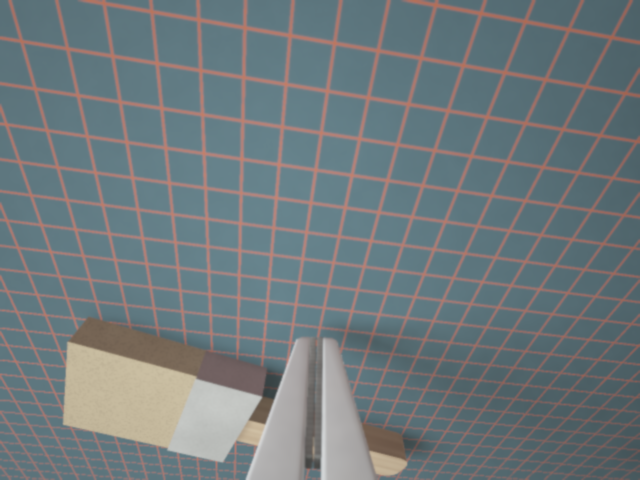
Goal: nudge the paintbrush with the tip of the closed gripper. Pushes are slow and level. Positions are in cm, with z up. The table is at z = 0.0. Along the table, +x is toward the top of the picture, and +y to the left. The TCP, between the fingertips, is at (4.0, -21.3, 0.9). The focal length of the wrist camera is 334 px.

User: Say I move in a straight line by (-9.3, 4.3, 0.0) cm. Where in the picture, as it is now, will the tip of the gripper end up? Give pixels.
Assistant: (233, 466)

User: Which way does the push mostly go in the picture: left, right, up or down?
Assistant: down

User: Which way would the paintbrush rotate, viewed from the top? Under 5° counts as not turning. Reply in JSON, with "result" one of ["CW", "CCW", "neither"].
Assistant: {"result": "CW"}
